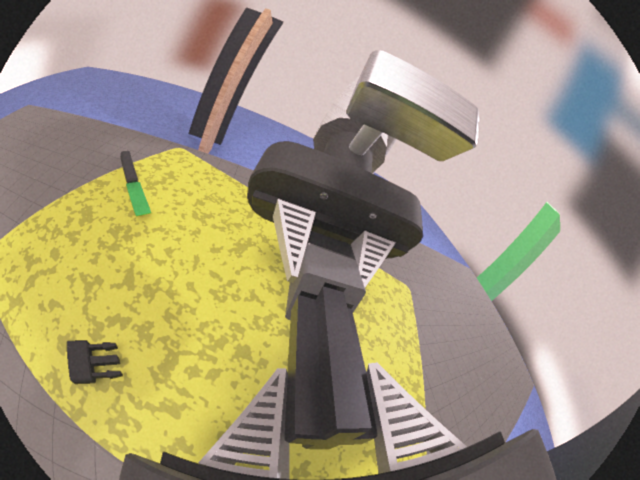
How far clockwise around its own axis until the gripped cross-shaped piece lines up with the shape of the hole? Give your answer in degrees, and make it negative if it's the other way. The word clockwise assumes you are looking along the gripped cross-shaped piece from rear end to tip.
-1
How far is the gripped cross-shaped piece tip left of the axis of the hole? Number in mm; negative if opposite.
1.4
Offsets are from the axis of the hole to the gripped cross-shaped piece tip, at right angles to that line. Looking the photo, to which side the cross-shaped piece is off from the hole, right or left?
Left
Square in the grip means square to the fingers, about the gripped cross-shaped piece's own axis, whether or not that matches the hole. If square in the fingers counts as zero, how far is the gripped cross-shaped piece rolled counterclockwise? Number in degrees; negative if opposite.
-25
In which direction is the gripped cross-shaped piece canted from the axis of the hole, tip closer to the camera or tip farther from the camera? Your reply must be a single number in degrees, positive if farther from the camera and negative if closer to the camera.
0
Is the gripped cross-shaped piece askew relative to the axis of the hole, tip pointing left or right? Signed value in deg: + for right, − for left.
-1
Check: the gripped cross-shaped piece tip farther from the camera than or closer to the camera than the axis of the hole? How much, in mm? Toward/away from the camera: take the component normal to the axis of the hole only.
0.7 mm closer
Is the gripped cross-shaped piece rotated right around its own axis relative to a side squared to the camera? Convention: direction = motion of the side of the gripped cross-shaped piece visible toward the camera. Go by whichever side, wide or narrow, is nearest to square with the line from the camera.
Yes
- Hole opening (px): x=324, y=305
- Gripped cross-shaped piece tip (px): x=321, y=308
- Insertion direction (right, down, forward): [-0.03, -0.44, 0.90]
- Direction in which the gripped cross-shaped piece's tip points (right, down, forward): [-0.05, -0.44, 0.90]
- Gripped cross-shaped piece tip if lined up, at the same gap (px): x=324, y=309
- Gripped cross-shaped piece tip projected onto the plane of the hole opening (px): x=321, y=305
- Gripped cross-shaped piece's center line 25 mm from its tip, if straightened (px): x=323, y=345
